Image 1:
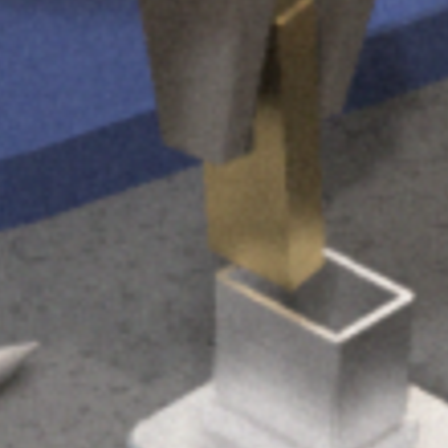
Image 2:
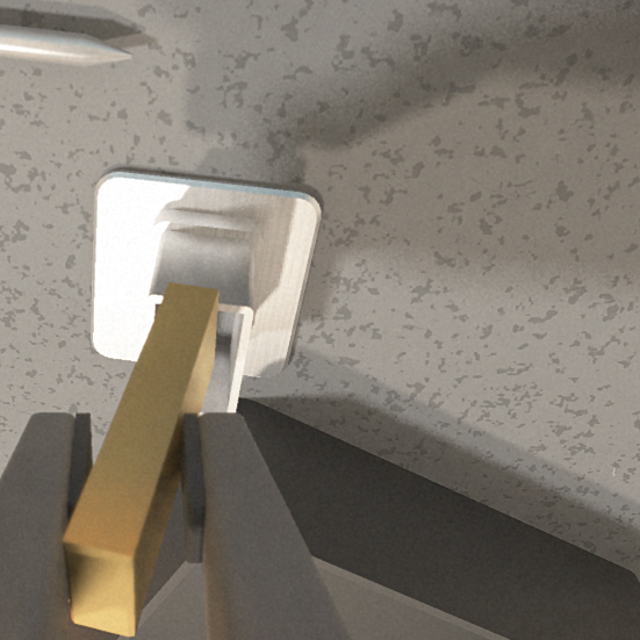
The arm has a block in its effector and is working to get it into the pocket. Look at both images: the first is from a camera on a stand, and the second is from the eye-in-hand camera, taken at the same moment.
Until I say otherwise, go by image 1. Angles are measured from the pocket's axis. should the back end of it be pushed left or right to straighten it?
right
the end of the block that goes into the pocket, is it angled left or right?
right
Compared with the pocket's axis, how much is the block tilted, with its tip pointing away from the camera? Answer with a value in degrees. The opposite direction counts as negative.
8
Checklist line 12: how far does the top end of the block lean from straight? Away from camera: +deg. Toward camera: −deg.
-8°
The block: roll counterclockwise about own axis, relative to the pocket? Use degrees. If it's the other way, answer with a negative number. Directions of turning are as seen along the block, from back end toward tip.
4
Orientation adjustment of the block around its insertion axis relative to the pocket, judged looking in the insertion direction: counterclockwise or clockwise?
clockwise
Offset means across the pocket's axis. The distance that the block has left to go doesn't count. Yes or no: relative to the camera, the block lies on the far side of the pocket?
Yes
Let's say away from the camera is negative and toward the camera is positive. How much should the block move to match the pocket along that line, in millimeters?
+6.2 mm
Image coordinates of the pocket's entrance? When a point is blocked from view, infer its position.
(313, 285)
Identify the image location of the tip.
(266, 259)
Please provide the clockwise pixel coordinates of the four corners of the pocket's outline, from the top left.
(224, 275), (291, 237), (402, 295), (336, 335)
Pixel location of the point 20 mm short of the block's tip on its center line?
(262, 169)
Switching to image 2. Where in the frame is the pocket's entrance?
(192, 362)
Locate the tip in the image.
(193, 322)
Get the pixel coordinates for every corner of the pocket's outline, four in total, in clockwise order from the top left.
(154, 302), (244, 313), (226, 416), (145, 405)
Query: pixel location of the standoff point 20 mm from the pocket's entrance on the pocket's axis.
(184, 434)
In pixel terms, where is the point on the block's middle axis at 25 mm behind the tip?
(160, 417)
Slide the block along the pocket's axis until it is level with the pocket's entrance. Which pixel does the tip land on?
(193, 319)
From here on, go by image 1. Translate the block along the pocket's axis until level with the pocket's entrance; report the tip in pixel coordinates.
(266, 264)
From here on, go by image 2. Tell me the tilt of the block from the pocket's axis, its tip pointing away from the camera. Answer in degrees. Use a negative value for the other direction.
-3
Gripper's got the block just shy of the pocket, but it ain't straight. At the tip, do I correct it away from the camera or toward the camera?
Away
